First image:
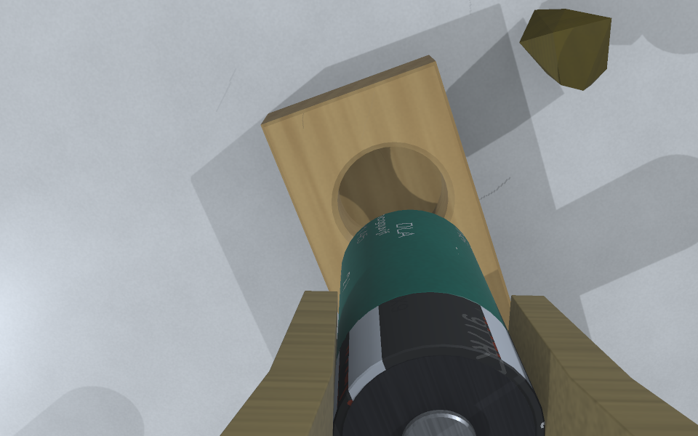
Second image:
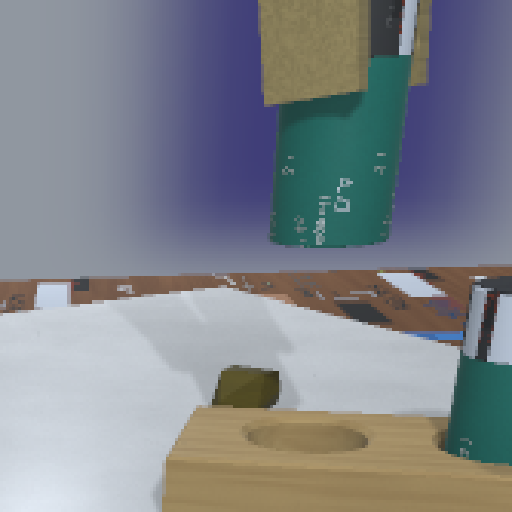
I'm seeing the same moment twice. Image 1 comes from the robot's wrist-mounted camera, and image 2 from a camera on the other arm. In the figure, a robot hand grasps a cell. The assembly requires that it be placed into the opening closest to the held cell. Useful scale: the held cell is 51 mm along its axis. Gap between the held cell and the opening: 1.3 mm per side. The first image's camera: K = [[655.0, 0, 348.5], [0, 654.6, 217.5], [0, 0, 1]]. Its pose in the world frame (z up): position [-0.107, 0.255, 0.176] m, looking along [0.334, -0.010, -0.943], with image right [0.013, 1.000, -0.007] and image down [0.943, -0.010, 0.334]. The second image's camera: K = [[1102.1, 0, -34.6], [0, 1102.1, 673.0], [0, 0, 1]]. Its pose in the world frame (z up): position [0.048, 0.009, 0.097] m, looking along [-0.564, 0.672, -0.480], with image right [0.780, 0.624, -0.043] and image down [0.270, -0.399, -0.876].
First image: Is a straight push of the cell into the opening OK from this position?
Yes. It's lined up and straight, so push it straight in.
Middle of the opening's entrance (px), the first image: (393,202)
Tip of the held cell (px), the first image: (408,272)
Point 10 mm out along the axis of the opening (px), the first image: (395,215)
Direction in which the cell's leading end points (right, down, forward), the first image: [0.01, -0.33, 0.94]
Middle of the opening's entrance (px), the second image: (307,433)
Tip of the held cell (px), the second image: (328,240)
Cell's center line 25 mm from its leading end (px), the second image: (340,115)
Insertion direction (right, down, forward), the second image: [0.04, 0.88, 0.48]
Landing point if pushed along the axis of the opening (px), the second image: (307,432)
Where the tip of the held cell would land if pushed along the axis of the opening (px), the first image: (394,201)
